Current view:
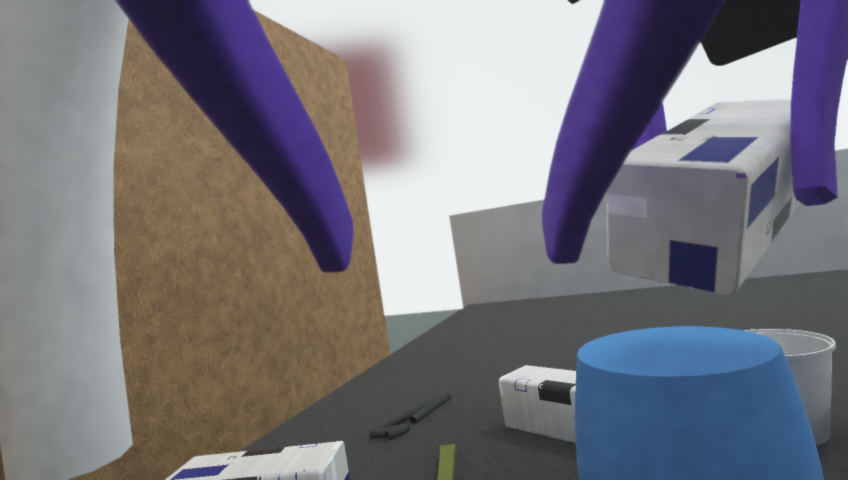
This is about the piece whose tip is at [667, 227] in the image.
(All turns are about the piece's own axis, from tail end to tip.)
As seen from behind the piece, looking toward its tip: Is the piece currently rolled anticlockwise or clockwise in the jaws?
anticlockwise
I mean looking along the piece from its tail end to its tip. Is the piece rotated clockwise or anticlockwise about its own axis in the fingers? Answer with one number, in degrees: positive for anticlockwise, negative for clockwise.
+14
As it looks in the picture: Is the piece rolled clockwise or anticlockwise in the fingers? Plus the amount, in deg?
clockwise, 14°
